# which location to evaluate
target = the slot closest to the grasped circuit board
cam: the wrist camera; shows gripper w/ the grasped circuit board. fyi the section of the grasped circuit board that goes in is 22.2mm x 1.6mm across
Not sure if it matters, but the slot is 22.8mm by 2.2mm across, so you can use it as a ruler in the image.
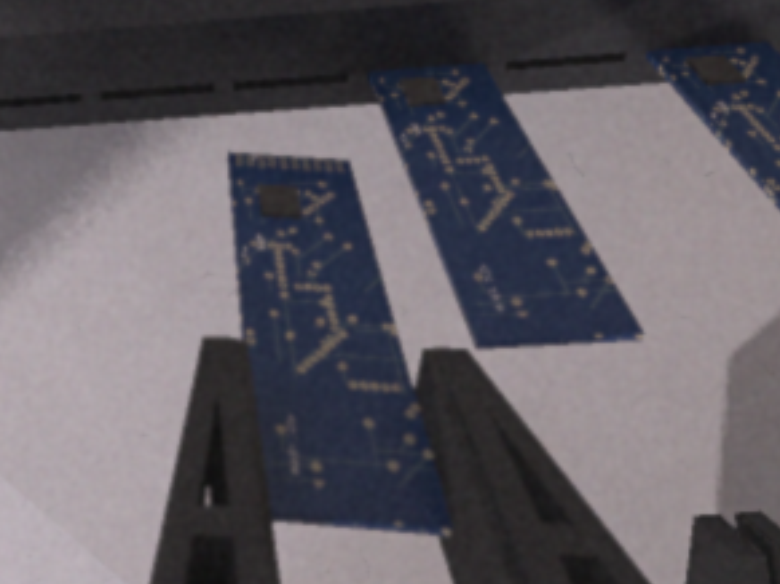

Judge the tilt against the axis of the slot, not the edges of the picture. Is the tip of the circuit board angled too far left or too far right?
Too far right

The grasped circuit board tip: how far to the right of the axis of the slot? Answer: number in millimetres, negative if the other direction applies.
-3.9

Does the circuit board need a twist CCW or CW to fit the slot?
It needs a 7° twist CCW.

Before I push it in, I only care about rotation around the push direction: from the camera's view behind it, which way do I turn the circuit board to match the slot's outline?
Counterclockwise

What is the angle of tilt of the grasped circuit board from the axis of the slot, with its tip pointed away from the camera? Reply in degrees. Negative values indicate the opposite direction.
5

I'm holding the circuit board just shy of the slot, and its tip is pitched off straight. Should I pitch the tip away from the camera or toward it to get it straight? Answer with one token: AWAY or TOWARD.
TOWARD

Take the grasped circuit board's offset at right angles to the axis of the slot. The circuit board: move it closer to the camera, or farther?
Closer

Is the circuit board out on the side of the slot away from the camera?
Yes
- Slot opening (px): (290, 82)
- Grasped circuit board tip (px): (287, 158)
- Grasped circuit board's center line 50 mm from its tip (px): (329, 393)
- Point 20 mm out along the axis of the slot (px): (308, 150)
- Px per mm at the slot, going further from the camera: 4.0
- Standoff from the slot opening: 17.6 mm
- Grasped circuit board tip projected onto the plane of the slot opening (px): (273, 98)
